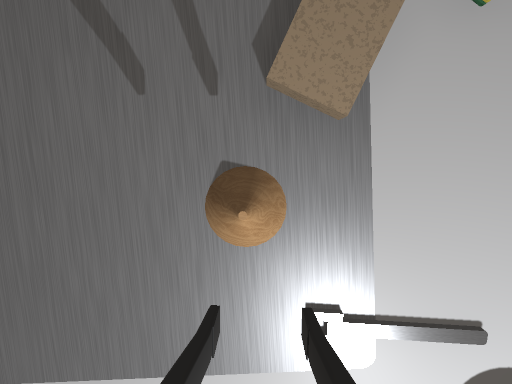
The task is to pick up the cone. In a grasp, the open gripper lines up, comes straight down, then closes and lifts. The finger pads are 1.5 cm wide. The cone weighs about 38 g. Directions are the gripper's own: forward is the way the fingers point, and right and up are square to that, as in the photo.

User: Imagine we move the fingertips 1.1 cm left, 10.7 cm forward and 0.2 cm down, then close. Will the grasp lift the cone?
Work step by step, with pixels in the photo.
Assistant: Open fingertips: [224, 255] and [273, 256]
Their height above the table: 2.6 cm
Way in: clear.
Between the pads: nothing. They close 1.4 cm to the side of it.
Answer: No
